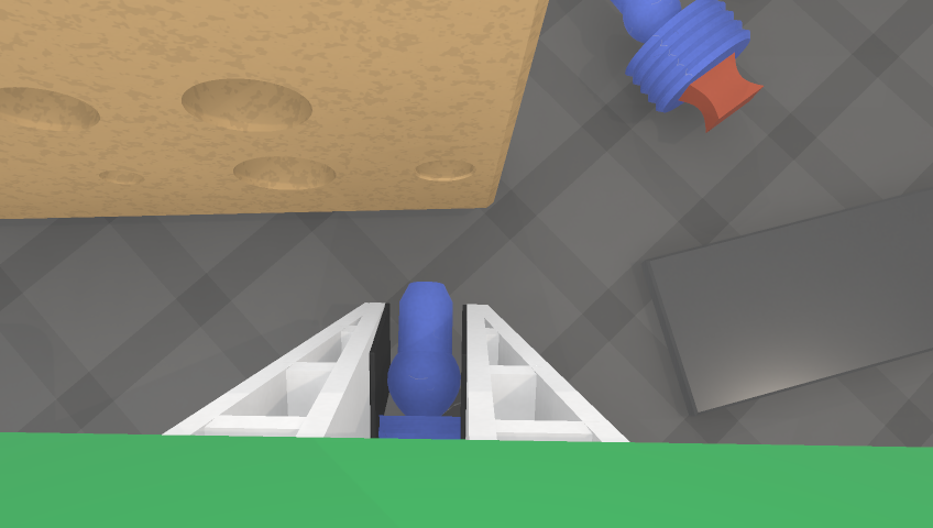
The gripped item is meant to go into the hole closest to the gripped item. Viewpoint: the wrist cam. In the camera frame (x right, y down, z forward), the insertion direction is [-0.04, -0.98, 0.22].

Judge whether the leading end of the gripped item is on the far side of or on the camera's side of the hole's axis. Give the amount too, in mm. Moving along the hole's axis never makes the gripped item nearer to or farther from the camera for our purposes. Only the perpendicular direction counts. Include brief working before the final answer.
Tip at (426, 284), hole at (444, 171)
Gap along the axis ≈ 21.1 mm
Pushed straight in, it lands at (423, 174)
Its miss has a component of 3.0 px away from the camera
Scale that way ≈ 1.8 px/mm
Offset = 3.0 / 1.8 = 1.7 mm
=> far side, 1.7 mm

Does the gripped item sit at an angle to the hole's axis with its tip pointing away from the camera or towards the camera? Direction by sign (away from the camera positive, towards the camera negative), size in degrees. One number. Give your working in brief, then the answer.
If it were straight, the gripped item would be seen about 79° from end-on
It's seen about 79° from end-on
Its back end leans 79 - 79 = 0°
=> 0

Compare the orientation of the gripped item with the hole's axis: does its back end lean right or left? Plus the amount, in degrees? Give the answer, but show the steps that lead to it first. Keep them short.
Tip at (426, 284)
20 mm back along its center line: (423, 396)
If it were straight, that would be at (429, 396)
The difference has a component of 6.2 px left
At about 5.69 px/mm, that's 6.2 / 5.69 = 1.1 mm
Its back end leans asin(1.1 / 20) = 3° that way, so its tip points right
=> left, 3°

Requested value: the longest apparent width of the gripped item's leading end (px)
35 px

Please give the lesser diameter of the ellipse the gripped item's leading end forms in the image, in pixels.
6 px

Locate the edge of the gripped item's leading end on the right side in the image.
(444, 285)

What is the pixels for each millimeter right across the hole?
5.4
